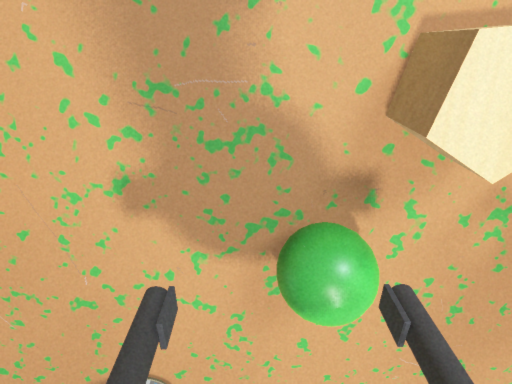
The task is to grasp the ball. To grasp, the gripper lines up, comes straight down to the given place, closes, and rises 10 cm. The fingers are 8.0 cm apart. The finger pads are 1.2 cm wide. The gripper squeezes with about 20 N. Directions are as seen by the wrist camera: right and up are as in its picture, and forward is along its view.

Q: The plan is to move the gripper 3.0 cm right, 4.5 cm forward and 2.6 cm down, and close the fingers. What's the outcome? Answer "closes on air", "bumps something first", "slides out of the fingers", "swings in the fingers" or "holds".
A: slides out of the fingers
